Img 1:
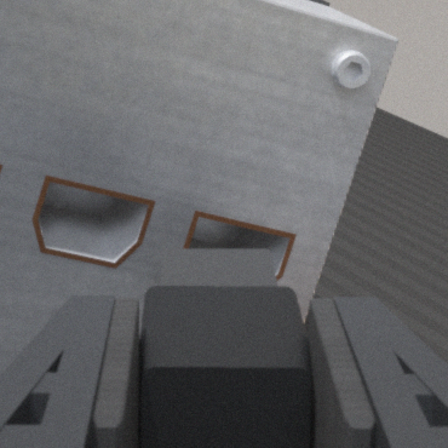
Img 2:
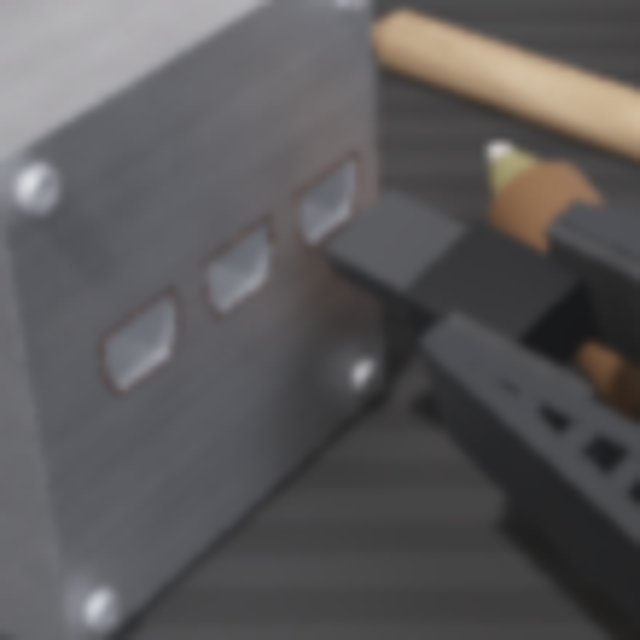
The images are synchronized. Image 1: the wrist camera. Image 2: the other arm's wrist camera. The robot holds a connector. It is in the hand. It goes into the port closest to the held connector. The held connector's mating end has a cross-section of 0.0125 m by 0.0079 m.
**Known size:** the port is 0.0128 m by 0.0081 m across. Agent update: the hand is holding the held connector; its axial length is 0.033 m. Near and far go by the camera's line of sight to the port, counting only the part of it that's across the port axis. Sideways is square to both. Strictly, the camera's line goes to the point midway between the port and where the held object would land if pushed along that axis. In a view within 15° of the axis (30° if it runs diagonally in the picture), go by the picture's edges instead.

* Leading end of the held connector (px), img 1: (216, 280)
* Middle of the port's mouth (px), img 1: (235, 257)
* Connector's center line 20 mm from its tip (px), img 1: (221, 356)
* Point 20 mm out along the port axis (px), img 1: (282, 331)
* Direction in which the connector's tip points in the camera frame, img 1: [-0.02, -0.08, 1.00]
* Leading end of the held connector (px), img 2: (362, 239)
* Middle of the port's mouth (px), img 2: (327, 203)
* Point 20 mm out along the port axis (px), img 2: (456, 244)
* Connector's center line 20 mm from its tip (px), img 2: (474, 298)
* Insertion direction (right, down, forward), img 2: [-0.87, -0.32, 0.38]
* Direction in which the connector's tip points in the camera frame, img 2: [-0.73, -0.43, 0.52]
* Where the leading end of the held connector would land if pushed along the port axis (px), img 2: (306, 220)
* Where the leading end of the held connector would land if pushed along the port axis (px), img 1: (199, 250)
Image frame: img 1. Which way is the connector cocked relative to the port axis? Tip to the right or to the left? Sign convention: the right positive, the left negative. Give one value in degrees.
9
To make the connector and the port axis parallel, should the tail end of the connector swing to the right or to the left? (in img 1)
Right
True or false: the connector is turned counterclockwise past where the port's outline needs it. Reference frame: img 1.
True
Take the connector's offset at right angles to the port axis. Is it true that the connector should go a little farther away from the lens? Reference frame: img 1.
Yes
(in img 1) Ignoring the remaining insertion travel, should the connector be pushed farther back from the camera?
Yes.
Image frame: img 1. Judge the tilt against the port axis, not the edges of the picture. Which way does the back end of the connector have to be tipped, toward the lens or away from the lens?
Away from the lens
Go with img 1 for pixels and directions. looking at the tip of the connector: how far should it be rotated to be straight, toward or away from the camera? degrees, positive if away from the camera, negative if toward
-9°
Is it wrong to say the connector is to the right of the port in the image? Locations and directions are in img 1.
Yes
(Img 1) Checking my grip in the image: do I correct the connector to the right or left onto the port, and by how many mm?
Right, 3.4 mm
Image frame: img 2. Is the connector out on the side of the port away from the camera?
No
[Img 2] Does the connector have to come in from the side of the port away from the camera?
No
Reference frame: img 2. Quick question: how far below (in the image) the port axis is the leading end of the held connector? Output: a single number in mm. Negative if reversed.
3.0
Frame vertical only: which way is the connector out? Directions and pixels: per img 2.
Toward the bottom
